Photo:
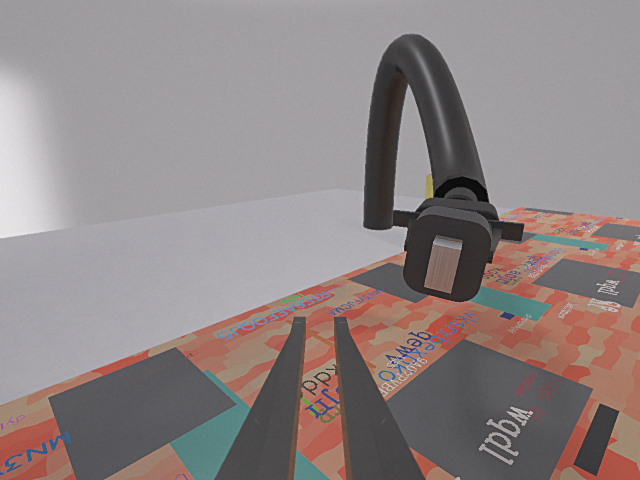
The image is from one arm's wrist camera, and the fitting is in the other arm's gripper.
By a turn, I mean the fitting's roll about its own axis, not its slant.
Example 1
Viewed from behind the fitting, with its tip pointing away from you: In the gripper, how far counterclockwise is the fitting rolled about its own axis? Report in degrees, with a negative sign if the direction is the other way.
5
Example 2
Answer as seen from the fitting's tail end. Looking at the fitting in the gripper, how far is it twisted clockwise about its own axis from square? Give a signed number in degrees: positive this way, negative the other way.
-5
